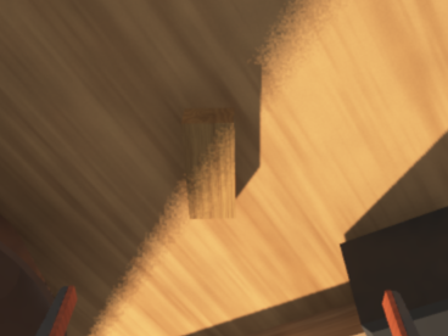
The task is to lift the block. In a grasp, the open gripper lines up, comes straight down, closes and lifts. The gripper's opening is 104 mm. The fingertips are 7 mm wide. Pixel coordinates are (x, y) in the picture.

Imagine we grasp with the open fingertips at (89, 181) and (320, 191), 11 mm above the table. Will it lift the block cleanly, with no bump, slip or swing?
Yes.
